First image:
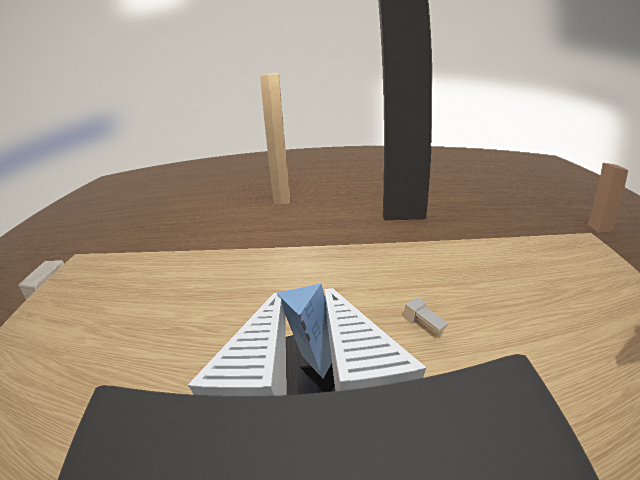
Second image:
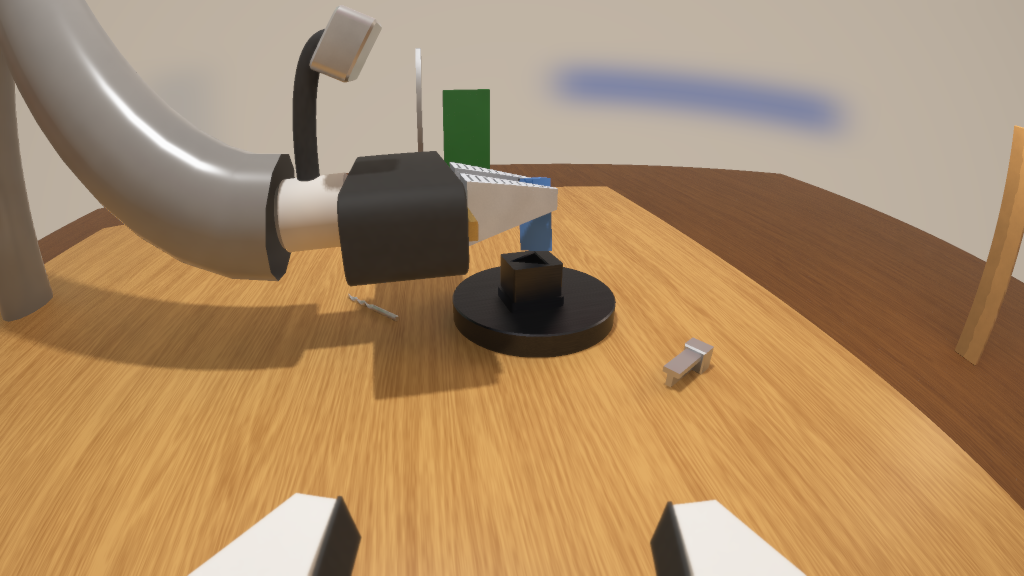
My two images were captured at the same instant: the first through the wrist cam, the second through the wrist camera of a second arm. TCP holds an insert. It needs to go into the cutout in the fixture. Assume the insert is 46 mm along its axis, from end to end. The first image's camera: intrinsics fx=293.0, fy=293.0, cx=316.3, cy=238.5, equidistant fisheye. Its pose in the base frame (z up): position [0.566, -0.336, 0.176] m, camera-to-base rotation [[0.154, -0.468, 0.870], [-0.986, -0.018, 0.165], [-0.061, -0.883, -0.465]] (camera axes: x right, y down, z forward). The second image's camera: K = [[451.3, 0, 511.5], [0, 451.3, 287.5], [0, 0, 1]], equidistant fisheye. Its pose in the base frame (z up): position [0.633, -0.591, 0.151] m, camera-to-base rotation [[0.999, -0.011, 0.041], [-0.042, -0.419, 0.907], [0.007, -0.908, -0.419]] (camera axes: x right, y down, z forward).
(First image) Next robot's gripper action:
Tilt the insert's top 9° to the right, pivoting on its tip. Turn it 4° anticlockwise, as seen from its top. Shift the insert 1.2 mm to the right and 4.9 mm nearer to the camera. Then push it straight in.
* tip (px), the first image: x=321, y=360
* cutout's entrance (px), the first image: x=324, y=374
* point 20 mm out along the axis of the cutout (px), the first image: x=322, y=350
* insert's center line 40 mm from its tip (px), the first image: x=302, y=306
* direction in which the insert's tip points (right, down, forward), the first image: [0.22, 0.86, 0.47]
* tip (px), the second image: x=538, y=249
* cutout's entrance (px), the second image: x=531, y=258
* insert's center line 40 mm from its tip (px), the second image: x=536, y=187
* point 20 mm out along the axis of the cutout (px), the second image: x=531, y=229
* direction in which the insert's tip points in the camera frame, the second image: [0.04, 0.96, 0.28]
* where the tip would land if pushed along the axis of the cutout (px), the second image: x=537, y=257
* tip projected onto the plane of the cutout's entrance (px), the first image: x=321, y=367
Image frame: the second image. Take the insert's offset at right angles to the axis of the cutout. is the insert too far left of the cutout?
no
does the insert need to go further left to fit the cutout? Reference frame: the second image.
yes
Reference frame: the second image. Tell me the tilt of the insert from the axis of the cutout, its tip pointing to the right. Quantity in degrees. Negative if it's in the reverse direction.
3
